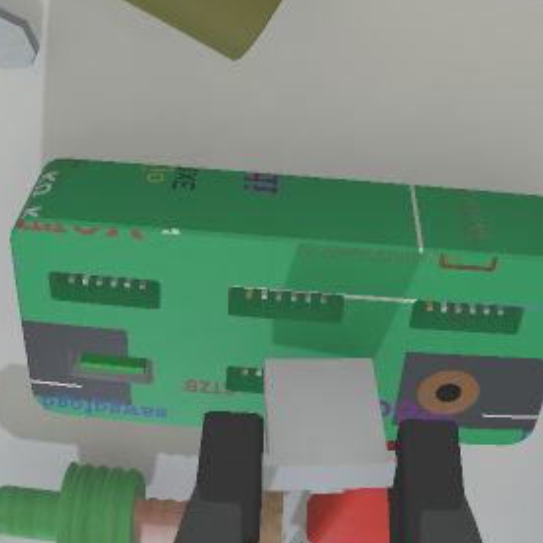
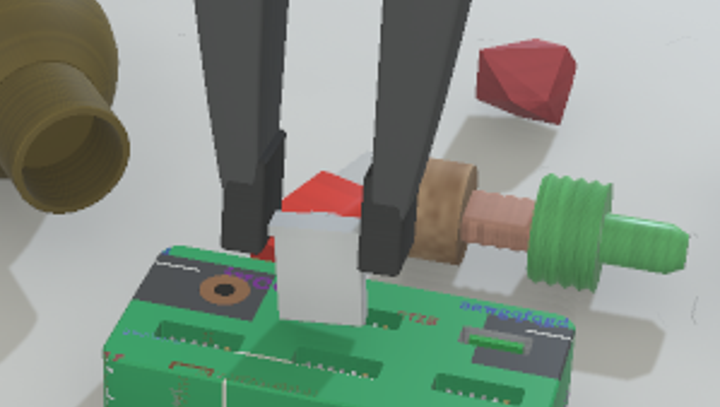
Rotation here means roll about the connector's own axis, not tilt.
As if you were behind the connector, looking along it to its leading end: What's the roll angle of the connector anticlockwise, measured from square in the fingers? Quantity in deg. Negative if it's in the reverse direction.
0
